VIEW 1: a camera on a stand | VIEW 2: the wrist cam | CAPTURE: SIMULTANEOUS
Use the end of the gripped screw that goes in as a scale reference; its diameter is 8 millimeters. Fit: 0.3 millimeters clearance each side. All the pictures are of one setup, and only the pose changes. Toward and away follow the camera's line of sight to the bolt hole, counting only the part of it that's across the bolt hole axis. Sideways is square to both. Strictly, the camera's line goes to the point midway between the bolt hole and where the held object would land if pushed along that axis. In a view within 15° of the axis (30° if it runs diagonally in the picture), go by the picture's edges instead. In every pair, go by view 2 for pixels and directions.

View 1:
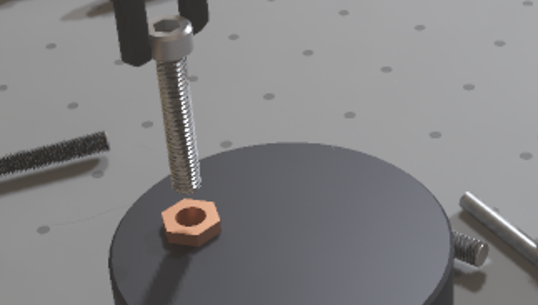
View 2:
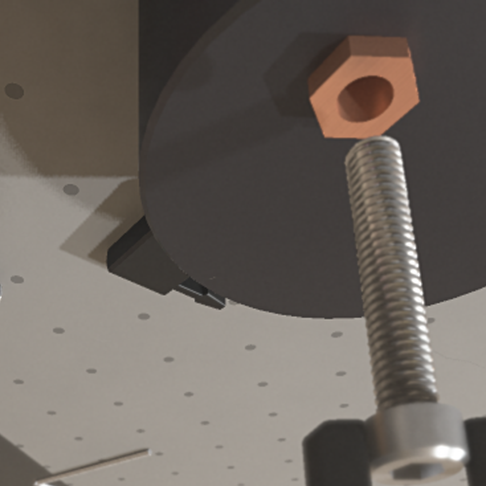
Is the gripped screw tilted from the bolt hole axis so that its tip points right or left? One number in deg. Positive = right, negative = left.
0.0
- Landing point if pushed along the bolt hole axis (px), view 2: (364, 100)
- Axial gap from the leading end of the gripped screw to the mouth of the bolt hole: 10.5 mm

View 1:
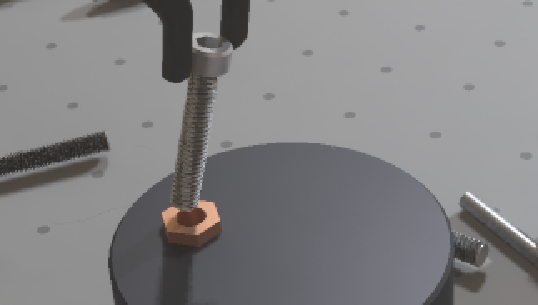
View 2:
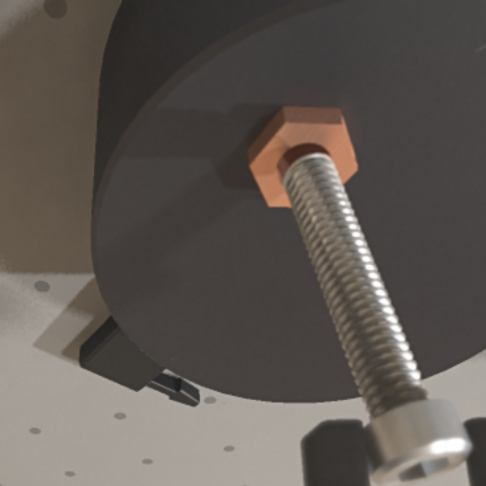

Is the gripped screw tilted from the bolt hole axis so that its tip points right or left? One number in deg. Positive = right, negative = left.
-8.9
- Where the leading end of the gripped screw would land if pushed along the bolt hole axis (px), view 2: (304, 156)
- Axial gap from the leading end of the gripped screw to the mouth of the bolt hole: 3.8 mm

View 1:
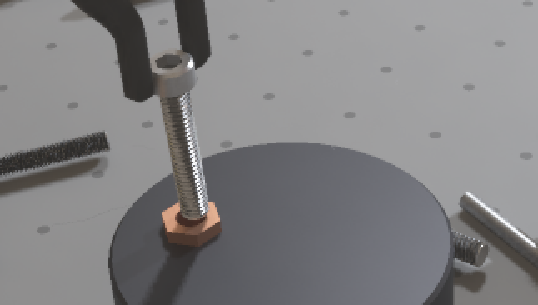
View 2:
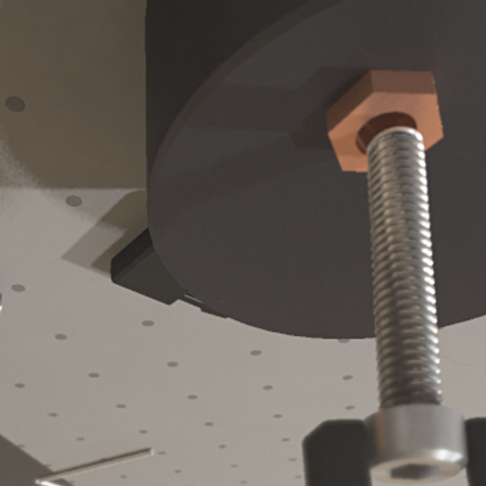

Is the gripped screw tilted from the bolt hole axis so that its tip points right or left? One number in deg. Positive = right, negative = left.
3.4
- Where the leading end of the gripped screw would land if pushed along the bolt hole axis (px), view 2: (393, 138)
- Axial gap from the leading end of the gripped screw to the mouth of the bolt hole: 1.4 mm
